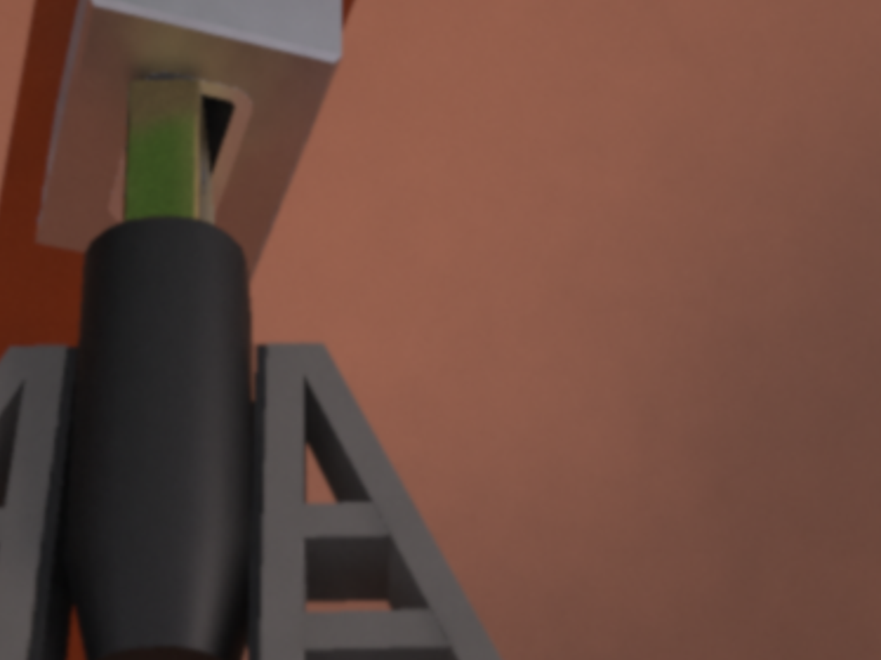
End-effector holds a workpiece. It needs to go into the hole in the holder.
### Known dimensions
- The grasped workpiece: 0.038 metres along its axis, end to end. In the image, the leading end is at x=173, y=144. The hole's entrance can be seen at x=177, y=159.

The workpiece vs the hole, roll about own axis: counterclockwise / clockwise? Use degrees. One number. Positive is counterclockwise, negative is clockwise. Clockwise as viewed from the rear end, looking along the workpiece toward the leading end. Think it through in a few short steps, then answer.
Across its leading end, its midline runs from x=138, y=146 to x=207, y=143
Matched to the hole, that would run from x=139, y=138 to x=206, y=150
So it's rolled about 17° counterclockwise
=> +17
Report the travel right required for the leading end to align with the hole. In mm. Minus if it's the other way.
+0.4
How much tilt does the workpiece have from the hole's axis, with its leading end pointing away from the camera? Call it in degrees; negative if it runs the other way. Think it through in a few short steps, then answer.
If it were straight, the workpiece would be seen about 45° from end-on
It's seen about 46° from end-on
Its rear end leans 46 - 45 = 1° farther from the camera, so its leading end points closer to the camera
=> -1
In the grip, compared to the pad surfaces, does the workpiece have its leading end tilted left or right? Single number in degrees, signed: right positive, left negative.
-2
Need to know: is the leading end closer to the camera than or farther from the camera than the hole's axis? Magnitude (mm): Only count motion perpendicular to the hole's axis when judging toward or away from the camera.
closer, 1.6 mm
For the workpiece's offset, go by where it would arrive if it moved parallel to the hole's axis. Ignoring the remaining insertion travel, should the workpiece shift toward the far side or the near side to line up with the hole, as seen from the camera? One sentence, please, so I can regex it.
It should shift toward the far side.
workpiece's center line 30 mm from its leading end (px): x=165, y=545
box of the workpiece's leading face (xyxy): [127, 75, 214, 207]
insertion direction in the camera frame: [-0.02, -0.81, 0.58]
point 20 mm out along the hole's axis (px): x=157, y=403
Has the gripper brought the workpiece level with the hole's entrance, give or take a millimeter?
yes
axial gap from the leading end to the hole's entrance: 0.3 mm
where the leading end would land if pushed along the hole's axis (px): x=173, y=141
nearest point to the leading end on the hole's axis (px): x=177, y=162
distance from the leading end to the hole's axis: 1.7 mm
